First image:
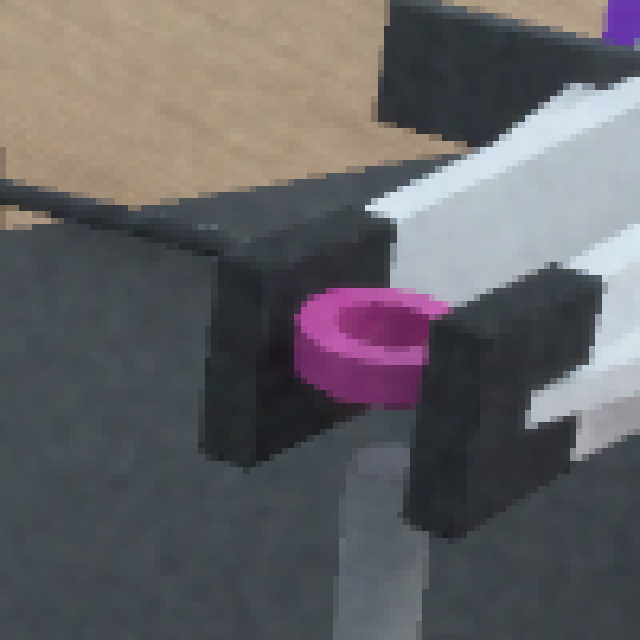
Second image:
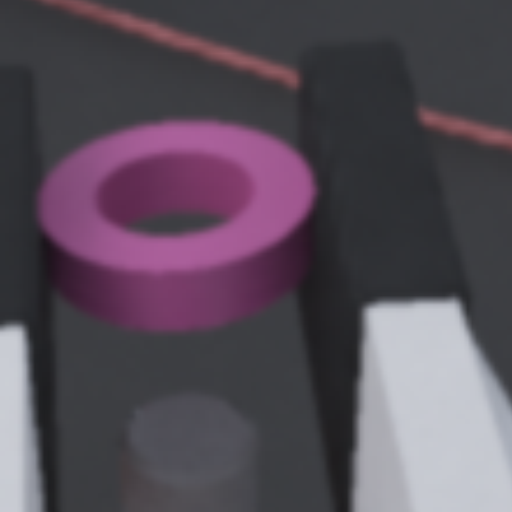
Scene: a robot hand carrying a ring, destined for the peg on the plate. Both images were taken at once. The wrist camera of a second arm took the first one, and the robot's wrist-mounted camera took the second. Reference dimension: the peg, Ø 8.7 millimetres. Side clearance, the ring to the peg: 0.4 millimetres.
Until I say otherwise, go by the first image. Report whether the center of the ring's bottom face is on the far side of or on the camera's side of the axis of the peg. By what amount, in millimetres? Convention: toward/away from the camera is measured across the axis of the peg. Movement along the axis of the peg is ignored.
Camera's side, 4 mm

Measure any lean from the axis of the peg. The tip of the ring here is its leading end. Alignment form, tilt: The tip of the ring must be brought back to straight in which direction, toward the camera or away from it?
The tip must be brought back 3° toward the camera.

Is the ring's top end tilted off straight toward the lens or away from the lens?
Toward the lens, 3 degrees.
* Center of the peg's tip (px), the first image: (391, 460)
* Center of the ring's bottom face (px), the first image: (380, 369)
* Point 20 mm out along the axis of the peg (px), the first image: (410, 257)
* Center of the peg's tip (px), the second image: (189, 431)
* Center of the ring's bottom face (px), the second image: (179, 254)
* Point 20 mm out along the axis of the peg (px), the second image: (187, 160)
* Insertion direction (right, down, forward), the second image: [0.05, 0.78, 0.62]
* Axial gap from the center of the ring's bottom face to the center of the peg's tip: 11 mm
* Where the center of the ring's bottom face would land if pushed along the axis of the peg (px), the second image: (180, 389)
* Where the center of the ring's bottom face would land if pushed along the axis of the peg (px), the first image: (371, 475)

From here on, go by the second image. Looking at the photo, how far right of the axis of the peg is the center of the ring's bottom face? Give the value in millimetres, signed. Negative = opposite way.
0
